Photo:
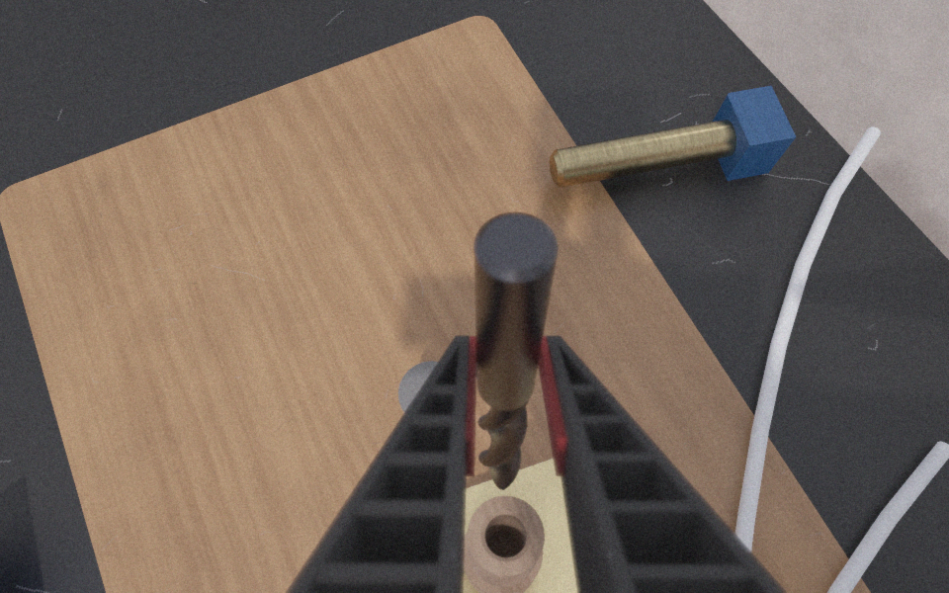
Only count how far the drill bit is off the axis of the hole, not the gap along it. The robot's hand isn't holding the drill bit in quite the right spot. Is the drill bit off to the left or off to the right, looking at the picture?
It's off to the left.

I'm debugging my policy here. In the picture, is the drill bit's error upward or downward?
Upward
